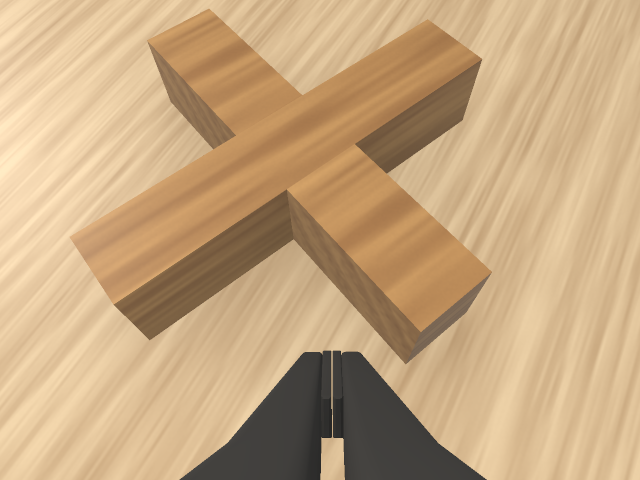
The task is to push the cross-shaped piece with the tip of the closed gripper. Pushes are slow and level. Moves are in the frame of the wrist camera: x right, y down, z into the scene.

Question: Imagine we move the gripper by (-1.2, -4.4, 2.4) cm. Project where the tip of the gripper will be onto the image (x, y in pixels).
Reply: (287, 187)

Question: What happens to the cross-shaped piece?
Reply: It slides along with almost no turn.

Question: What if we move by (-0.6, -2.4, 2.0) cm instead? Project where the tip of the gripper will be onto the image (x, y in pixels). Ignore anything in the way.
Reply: (308, 262)

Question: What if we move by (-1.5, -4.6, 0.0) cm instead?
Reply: (266, 168)
